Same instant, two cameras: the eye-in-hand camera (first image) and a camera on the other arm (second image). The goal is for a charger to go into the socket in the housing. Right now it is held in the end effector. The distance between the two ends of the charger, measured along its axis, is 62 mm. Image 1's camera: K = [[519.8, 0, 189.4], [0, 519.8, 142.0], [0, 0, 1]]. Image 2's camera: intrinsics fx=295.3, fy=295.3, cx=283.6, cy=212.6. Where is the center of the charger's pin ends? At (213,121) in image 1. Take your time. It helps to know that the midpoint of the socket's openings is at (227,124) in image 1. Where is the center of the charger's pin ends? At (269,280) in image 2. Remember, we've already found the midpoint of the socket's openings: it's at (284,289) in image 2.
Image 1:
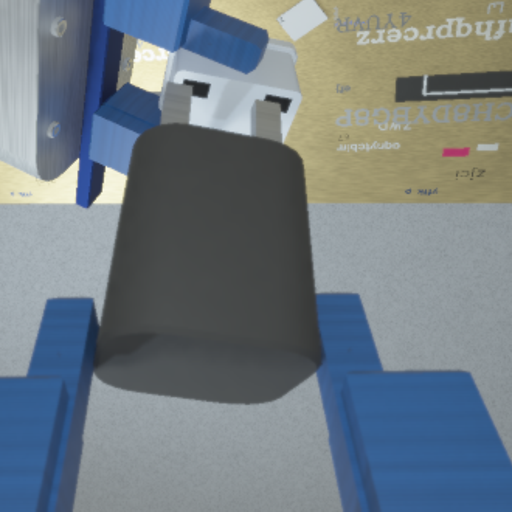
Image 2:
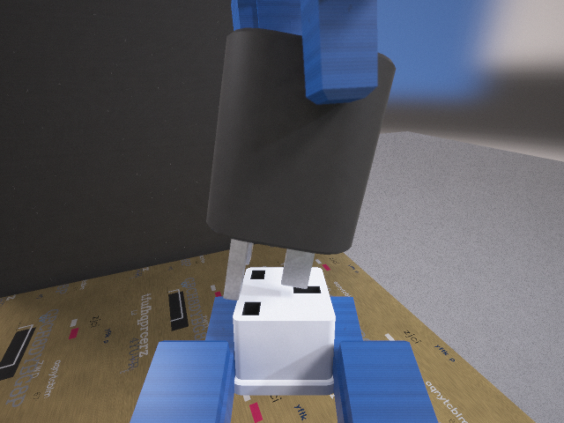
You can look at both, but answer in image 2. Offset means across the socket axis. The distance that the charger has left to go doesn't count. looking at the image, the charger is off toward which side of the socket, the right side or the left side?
the left side

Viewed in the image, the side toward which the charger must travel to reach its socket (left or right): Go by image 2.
Right

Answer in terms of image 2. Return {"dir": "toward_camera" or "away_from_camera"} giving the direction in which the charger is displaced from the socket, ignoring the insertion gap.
{"dir": "toward_camera"}

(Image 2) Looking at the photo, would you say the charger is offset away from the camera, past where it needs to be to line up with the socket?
No

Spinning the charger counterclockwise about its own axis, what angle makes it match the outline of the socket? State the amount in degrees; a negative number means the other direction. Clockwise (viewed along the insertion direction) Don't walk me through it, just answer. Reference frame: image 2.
+0.7

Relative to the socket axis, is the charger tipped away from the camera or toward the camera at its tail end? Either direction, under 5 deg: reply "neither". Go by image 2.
neither

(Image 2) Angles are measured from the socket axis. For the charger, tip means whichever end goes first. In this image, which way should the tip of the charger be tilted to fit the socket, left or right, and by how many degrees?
Right, 9.9 degrees

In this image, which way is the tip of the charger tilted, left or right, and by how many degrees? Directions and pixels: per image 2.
Left, 9.9 degrees
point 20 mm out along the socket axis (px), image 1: (230,174)
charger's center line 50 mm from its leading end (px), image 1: (203,308)
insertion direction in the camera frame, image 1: [0.02, -0.65, 0.76]
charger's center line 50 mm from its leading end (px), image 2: (300,112)
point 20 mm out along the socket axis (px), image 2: (284,231)
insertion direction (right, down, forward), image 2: [0.00, 0.97, 0.25]
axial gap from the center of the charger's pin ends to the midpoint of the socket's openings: 5.9 mm
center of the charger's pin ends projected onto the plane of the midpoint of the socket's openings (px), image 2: (270,297)
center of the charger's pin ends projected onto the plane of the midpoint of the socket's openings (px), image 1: (212,108)
